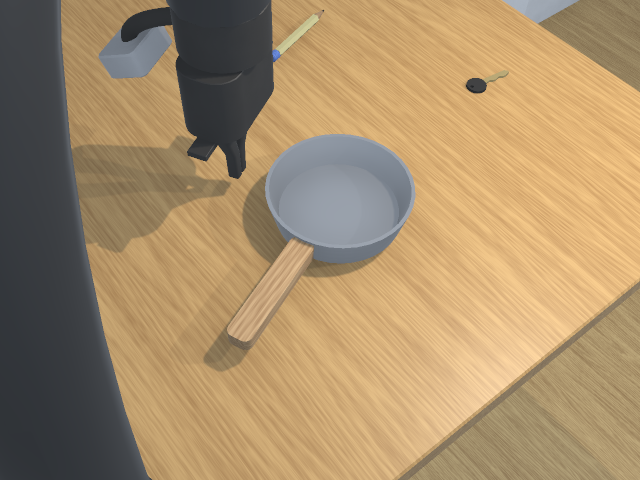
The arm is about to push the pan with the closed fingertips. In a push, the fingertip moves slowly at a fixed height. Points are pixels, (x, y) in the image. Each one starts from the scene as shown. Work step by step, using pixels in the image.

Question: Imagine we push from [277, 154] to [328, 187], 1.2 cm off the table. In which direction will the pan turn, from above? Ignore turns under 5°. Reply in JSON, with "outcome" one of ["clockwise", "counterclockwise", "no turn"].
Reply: Center of mass: [334, 210]
Looking along the push, its line passes 1.8 cm left of the center of mass.
Pushing on the left turns it clockwise.
Answer: {"outcome": "clockwise"}

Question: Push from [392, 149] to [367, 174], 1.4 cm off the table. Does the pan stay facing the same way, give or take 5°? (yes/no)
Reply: Center of mass: [334, 210]
Looking along the push, its line passes 0.2 cm right of the center of mass.
That leaves almost no lever to turn it.
Answer: yes

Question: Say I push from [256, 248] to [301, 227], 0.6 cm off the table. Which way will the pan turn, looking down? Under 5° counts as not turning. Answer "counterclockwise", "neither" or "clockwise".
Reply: Center of mass: [334, 210]
Looking along the push, its line passes 0.1 cm left of the center of mass.
That leaves almost no lever to turn it.
Answer: neither

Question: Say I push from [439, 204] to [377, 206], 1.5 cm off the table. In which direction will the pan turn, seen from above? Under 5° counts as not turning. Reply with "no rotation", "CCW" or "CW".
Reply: Center of mass: [334, 210]
Looking along the push, its line passes 0.1 cm left of the center of mass.
That leaves almost no lever to turn it.
Answer: no rotation

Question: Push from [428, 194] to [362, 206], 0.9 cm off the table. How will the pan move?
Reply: Center of mass: [334, 210]
Looking along the push, its line passes 0.1 cm right of the center of mass.
That leaves almost no lever to turn it.
Answer: It slides along with almost no turn.
